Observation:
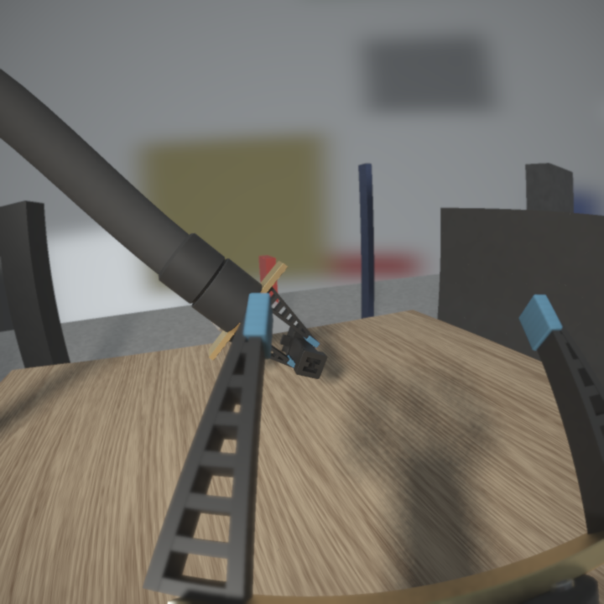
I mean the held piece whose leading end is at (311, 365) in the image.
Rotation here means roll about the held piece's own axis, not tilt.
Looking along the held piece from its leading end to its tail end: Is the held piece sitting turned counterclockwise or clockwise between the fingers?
Counterclockwise

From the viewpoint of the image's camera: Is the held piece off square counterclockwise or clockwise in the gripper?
Counterclockwise

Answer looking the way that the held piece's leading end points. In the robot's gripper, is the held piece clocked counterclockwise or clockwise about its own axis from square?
Clockwise

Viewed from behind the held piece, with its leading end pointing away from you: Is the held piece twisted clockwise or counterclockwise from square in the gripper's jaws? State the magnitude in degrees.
21 degrees clockwise
